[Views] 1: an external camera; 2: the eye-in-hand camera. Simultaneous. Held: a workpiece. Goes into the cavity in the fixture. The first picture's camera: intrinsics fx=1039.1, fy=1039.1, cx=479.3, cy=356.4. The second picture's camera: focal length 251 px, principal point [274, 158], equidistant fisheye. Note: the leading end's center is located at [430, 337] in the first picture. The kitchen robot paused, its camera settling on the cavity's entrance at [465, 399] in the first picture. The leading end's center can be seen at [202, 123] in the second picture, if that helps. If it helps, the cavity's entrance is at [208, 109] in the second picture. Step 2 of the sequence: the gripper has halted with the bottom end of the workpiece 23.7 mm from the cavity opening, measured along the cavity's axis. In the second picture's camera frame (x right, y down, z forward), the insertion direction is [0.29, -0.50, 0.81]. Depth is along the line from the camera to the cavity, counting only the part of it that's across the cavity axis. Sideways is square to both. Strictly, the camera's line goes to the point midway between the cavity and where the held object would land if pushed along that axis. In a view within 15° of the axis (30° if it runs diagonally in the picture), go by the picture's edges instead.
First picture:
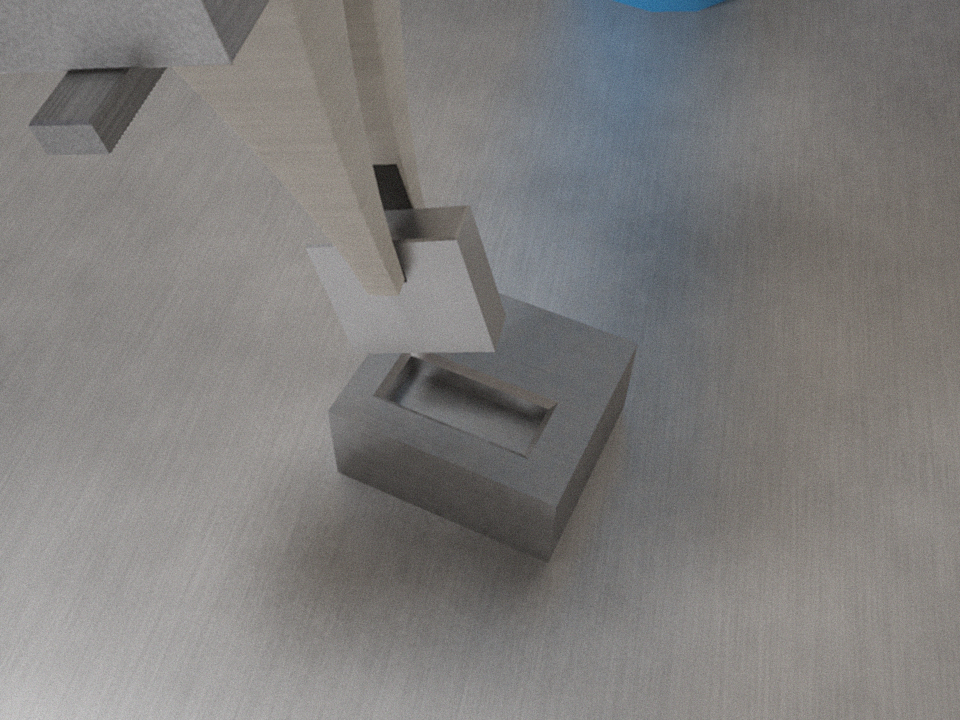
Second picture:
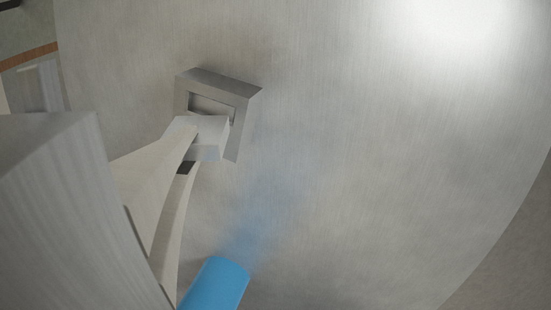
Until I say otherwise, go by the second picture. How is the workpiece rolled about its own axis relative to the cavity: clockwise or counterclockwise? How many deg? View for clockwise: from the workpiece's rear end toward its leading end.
counterclockwise, 12°
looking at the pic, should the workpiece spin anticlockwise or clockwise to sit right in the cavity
clockwise
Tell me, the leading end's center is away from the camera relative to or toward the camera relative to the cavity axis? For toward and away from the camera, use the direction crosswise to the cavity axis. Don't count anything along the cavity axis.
toward
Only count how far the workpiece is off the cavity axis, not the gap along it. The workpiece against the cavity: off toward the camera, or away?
toward the camera
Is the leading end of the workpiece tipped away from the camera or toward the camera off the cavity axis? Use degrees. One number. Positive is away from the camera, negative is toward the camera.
11
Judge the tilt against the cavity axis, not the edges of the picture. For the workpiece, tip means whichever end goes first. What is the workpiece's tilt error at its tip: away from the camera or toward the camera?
The tip is off by 11° away from the camera.
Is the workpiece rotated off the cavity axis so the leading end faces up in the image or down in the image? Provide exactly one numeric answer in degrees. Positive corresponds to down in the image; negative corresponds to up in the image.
-13
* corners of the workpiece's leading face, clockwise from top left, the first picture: [372, 323], [504, 320], [494, 351], [358, 353]
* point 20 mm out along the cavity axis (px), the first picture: [466, 352]
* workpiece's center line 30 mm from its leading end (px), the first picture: [394, 245]
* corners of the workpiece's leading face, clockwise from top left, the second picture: [177, 116], [228, 115], [229, 130], [179, 130]
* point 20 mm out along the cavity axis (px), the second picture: [194, 119]
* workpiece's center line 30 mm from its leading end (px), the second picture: [191, 147]
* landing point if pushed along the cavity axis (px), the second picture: [218, 111]
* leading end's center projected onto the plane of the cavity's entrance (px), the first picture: [432, 392]
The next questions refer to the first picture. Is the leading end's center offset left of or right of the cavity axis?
left
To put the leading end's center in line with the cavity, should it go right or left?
right
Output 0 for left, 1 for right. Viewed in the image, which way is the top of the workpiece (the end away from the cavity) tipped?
0
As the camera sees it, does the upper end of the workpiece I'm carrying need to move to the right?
Yes
